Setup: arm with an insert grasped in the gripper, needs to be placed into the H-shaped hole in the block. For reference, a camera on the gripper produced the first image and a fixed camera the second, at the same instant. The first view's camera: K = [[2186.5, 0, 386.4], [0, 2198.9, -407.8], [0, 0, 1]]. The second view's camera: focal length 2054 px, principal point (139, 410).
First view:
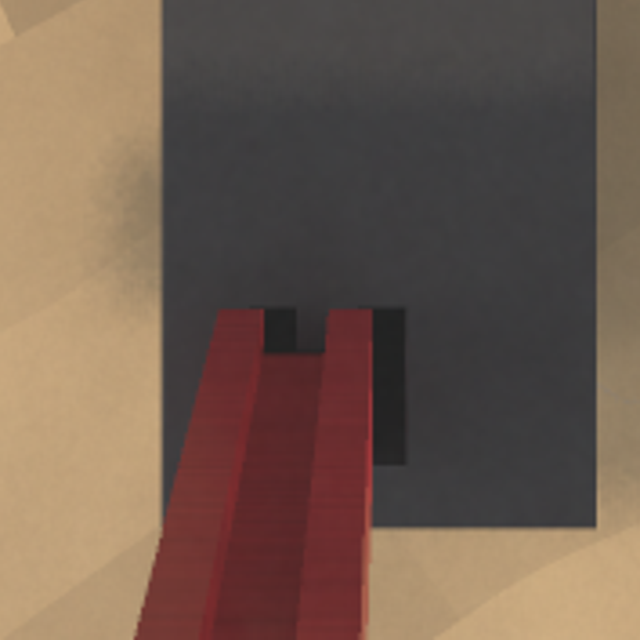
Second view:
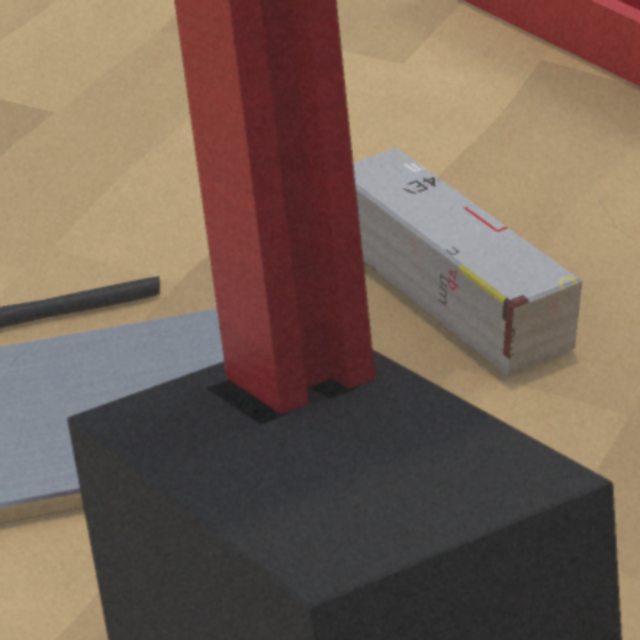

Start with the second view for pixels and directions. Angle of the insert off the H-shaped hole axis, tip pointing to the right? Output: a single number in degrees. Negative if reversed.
0

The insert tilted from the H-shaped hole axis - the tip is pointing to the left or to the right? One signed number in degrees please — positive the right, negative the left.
0

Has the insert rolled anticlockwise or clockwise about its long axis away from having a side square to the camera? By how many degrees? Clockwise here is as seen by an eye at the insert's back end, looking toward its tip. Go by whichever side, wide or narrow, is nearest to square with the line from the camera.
anticlockwise, 28 degrees

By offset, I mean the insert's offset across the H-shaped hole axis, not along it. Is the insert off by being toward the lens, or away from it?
Away from the lens, 1 mm.

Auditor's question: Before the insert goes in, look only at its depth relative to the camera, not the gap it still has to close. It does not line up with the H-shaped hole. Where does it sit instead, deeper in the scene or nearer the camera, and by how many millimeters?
Deeper in the scene, 1 mm
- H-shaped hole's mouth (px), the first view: (327, 386)
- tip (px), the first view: (296, 386)
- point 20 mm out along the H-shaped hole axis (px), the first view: (321, 466)
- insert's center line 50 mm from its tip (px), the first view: (265, 616)
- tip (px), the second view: (300, 379)
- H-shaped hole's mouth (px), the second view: (280, 388)
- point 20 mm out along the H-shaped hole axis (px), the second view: (263, 256)
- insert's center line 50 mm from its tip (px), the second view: (258, 33)
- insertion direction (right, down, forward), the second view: [0.15, 0.89, 0.43]
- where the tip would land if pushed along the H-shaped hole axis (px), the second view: (300, 381)
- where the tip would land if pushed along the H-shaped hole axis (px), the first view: (296, 385)

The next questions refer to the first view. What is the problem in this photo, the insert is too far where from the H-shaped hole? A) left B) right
A
